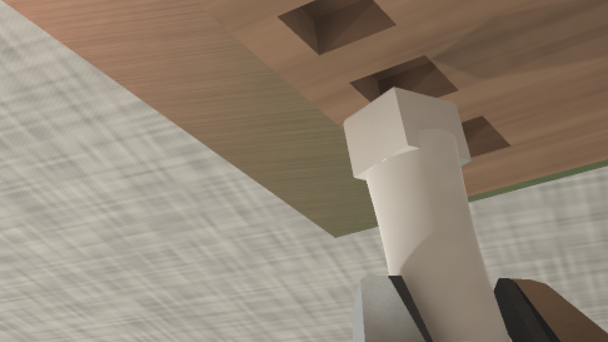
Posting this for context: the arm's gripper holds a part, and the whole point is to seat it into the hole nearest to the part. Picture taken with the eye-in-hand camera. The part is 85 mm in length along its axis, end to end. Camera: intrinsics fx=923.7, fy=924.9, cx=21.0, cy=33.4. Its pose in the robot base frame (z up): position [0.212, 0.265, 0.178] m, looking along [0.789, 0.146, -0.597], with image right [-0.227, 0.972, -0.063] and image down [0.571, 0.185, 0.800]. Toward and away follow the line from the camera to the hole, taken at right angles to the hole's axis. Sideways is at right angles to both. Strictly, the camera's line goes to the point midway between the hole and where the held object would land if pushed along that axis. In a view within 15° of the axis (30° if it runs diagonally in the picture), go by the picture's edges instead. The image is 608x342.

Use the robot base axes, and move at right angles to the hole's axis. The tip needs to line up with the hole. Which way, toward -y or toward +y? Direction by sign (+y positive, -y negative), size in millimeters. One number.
+4.8

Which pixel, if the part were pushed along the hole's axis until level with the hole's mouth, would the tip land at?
(389, 71)

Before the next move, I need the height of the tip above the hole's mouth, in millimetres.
8.0 mm

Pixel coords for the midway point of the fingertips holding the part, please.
(445, 287)

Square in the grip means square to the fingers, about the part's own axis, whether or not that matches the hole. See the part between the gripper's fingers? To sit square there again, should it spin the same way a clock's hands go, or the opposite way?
It should spin the opposite way to a clock's hands, by 21°.

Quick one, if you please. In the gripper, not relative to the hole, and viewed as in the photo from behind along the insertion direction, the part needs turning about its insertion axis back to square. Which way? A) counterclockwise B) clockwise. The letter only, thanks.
A

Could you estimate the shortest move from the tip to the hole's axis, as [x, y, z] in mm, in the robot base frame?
[3.4, 4.8, 0.0]

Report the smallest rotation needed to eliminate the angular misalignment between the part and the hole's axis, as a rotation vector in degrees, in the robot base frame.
[3, -2, 0]

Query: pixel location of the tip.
(397, 111)

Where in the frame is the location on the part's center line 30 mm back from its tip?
(440, 289)

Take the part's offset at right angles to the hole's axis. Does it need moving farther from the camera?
Yes.

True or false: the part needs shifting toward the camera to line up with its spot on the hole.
False

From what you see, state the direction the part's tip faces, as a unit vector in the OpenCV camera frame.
[0.02, -0.83, 0.56]

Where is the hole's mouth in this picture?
(403, 86)

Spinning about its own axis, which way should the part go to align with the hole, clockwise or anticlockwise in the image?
It should go clockwise.

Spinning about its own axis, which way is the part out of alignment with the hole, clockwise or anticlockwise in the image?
It's out anticlockwise.

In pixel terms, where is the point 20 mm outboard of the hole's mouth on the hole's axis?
(426, 189)

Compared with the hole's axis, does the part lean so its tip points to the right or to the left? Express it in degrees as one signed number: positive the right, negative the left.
-1

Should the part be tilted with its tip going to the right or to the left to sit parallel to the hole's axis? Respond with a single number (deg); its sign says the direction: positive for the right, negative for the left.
+1

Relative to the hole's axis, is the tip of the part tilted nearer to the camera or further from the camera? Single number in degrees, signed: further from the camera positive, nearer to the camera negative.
-3

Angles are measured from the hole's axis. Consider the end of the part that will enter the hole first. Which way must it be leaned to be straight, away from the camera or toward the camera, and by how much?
Away from the camera, 3°
